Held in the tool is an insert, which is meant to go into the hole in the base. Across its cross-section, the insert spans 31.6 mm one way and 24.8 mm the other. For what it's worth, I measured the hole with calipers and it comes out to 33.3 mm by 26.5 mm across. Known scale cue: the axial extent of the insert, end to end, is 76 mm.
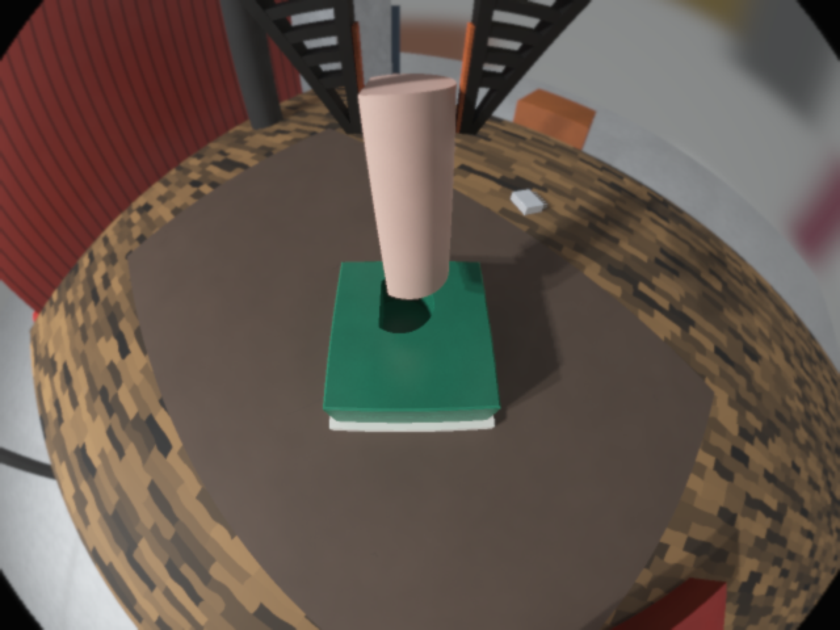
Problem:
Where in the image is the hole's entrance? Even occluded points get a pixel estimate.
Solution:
[400, 302]
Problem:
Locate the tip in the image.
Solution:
[411, 269]
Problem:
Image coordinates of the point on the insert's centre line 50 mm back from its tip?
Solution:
[403, 161]
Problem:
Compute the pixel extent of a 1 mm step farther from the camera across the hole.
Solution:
1.7
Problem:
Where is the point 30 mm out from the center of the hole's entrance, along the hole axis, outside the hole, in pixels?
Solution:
[398, 262]
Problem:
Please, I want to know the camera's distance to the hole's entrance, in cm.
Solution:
14.7 cm
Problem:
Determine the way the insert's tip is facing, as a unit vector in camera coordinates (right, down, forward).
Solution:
[0.03, 0.58, 0.81]
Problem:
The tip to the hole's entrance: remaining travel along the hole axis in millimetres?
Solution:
23.5 mm
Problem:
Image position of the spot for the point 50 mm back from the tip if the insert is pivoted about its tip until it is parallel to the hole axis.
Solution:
[411, 167]
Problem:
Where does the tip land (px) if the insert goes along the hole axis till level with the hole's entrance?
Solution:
[410, 300]
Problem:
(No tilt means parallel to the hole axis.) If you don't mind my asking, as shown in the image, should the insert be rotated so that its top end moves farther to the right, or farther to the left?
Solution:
Its top end should move 2.9° farther to the right.
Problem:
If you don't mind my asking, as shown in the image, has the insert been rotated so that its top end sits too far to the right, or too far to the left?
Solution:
Its top end sits 2.9° too far to the left.
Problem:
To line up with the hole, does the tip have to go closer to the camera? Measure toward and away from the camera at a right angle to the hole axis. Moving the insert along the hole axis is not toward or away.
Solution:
Yes
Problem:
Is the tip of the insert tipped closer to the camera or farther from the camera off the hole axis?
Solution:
Closer
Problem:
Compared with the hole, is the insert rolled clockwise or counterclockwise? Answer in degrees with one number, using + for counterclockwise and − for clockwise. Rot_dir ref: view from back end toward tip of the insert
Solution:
0.0
